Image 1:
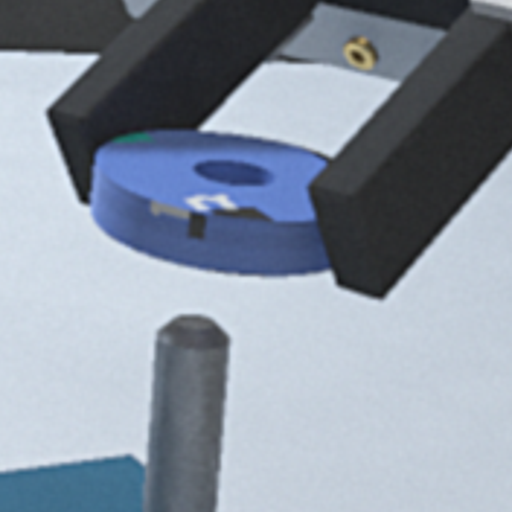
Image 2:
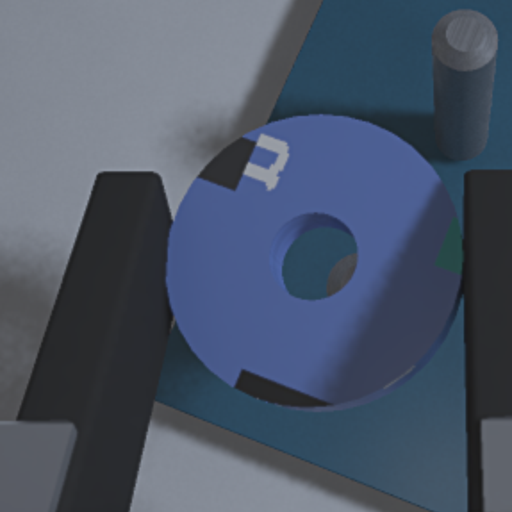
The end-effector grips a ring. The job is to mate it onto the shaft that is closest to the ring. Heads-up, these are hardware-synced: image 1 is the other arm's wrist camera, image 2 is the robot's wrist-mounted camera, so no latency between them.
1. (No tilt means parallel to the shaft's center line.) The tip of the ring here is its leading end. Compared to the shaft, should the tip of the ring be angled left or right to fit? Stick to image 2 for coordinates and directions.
Left.

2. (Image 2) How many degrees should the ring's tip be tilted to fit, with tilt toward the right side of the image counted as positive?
-3°

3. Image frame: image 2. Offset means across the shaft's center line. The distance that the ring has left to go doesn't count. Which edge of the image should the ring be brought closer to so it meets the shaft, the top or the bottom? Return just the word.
top

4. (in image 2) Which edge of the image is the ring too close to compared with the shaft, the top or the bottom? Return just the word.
bottom

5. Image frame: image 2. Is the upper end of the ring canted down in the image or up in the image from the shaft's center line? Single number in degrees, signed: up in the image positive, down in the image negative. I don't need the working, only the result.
-1

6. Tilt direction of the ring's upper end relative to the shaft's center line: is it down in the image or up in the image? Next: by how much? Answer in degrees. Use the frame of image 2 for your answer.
Down, 1°
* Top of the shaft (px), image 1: [194, 321]
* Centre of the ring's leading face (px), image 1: [226, 227]
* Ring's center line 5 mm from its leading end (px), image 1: [232, 188]
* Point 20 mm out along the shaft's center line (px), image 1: [206, 164]
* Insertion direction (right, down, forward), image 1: [-0.03, 0.96, 0.29]
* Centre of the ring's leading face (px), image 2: [324, 268]
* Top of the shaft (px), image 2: [360, 283]
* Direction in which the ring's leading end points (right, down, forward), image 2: [0.04, 0.25, 0.97]
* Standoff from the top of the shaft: 12.7 mm
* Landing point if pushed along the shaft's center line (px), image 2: [335, 289]
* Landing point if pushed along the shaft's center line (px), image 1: [218, 327]

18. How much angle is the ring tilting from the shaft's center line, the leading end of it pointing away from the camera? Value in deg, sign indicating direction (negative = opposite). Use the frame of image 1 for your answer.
1

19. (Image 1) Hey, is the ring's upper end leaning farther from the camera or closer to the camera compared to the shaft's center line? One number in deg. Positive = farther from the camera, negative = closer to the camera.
-1

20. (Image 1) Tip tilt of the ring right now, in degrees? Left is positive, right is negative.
+3°
